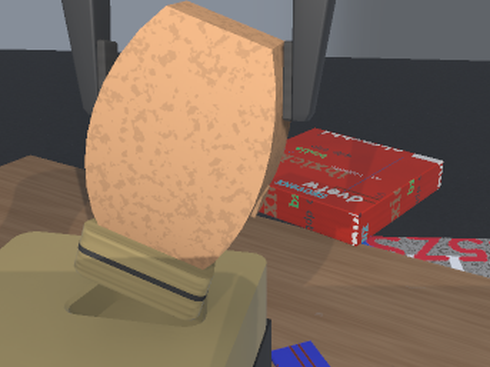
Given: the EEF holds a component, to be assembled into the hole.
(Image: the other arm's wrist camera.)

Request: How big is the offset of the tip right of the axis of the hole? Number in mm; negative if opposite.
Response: 0.8
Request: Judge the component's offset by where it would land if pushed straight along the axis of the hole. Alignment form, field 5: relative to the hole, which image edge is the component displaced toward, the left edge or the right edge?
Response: Right edge
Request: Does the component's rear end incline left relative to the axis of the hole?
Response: No
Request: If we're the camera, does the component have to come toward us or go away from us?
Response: away from us
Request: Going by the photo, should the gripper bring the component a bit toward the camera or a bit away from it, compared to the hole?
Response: A bit away from the camera, 4.5 mm.
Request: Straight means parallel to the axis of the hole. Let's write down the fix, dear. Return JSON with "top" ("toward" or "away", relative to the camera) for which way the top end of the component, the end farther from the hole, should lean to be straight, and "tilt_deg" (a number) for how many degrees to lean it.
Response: {"top": "away", "tilt_deg": 5}
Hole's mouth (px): (146, 292)
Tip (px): (148, 278)
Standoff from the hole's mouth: 6.9 mm
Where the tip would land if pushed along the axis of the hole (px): (150, 301)
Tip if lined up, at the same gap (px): (144, 269)
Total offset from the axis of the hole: 4.6 mm
